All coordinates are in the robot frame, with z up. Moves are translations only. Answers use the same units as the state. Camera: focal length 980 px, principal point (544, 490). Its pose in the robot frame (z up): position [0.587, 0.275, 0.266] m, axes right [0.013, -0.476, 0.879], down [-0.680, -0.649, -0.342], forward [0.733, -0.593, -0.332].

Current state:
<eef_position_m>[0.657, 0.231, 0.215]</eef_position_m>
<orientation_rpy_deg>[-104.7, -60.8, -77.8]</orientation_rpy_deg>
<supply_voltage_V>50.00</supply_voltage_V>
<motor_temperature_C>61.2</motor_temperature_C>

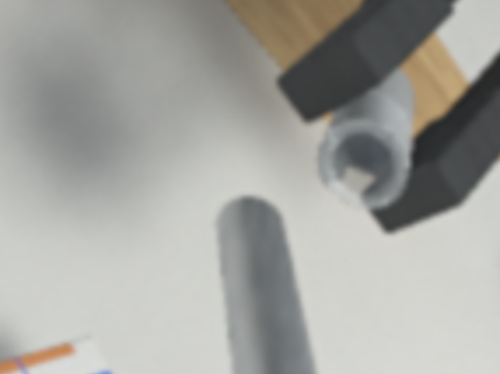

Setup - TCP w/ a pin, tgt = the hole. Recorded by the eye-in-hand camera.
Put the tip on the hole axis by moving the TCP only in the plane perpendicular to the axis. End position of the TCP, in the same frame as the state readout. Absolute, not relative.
[0.658, 0.225, 0.227]
